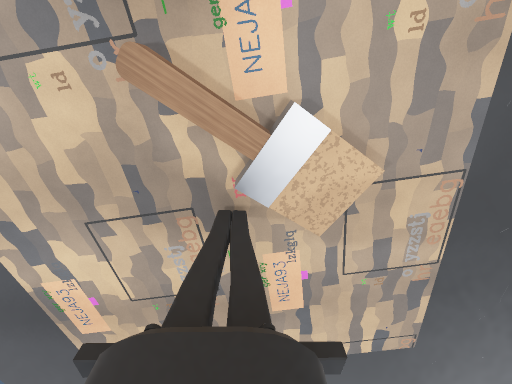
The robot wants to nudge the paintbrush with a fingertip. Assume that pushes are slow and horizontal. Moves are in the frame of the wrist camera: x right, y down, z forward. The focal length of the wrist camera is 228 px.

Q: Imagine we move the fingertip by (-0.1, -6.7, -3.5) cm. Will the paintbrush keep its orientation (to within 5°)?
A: No

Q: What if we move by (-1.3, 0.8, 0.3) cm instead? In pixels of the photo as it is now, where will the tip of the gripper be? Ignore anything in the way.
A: (215, 226)
